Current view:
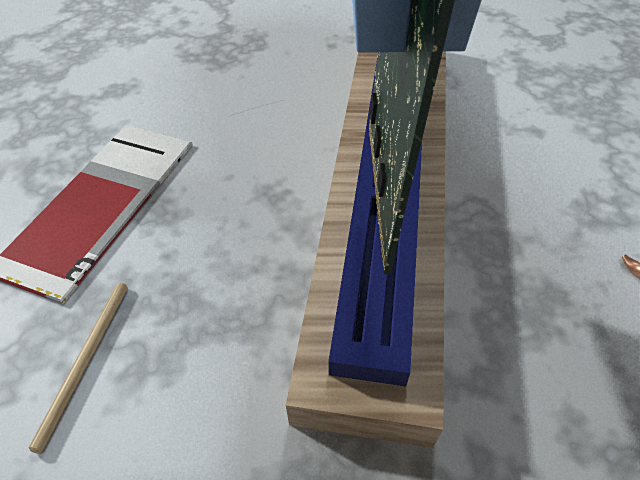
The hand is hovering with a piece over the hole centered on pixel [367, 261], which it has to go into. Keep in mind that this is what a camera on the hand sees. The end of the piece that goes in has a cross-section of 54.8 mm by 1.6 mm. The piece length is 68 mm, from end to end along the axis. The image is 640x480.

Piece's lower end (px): (378, 192)
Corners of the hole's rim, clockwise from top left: (372, 197), (378, 197), (361, 340), (353, 339)
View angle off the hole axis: 36 degrees
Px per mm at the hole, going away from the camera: 2.6
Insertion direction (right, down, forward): [0.01, 0.63, 0.78]
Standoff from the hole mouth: 27.5 mm
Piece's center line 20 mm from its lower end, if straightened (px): (384, 135)
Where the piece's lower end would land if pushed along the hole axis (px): (371, 252)

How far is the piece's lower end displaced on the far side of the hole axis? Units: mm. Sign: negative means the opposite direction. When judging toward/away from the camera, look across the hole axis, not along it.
3.8

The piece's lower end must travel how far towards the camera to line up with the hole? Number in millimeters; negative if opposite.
3.8

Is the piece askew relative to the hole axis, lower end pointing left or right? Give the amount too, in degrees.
2 degrees left

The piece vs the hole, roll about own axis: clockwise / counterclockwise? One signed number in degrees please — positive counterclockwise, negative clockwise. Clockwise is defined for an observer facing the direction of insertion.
10

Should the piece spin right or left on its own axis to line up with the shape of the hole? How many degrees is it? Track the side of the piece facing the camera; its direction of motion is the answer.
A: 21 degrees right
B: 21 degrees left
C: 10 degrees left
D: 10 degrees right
C
